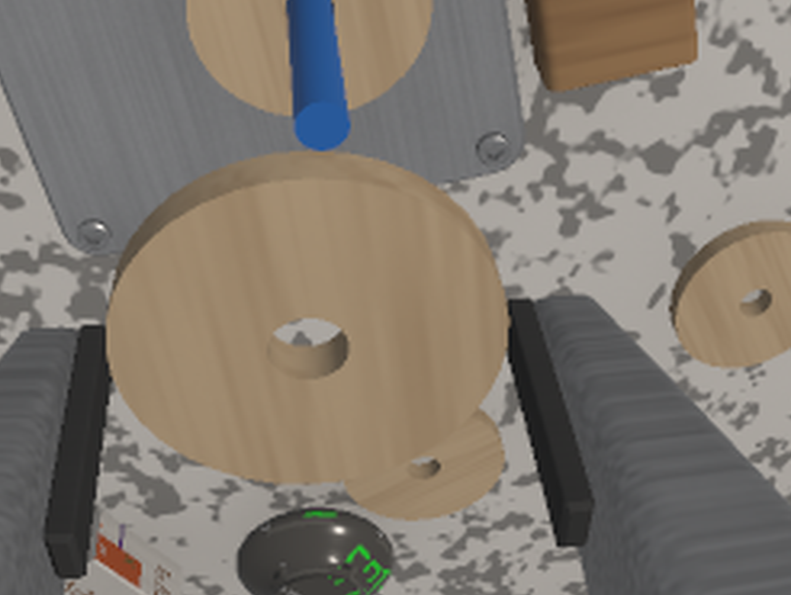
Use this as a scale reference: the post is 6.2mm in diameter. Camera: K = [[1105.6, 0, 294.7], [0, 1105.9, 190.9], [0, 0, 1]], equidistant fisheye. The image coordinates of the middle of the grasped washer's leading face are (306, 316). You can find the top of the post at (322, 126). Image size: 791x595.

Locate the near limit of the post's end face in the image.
(320, 101)
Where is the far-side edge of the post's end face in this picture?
(324, 150)
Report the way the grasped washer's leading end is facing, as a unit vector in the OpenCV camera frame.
[-0.03, -0.55, 0.83]
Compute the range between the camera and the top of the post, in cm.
12.2 cm
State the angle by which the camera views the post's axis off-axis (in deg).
29.8°
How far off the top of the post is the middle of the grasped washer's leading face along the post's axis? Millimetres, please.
33 mm
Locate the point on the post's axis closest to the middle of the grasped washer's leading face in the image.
(341, 314)
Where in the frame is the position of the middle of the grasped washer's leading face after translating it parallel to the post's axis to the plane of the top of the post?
(294, 127)
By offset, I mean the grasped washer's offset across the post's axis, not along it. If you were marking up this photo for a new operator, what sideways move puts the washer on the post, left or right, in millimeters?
Right, 3 mm
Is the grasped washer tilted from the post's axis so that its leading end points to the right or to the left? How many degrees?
0.0°
